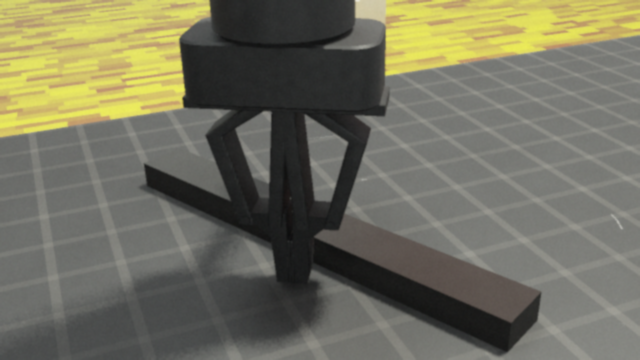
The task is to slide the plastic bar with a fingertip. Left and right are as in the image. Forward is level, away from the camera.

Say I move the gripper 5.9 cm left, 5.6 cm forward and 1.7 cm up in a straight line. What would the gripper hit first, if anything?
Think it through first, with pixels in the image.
Path of the gripper's tip: [294, 274] to [196, 197]
Height above the table: 0.5 cm to 2.2 cm
Nothing is in the way.
Answer: Nothing
